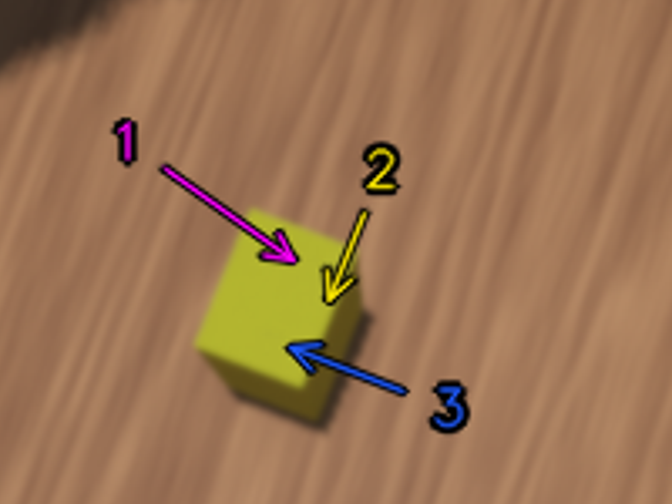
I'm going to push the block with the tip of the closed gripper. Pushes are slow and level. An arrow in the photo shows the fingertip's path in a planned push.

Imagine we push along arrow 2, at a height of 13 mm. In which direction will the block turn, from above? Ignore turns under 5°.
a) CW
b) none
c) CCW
a
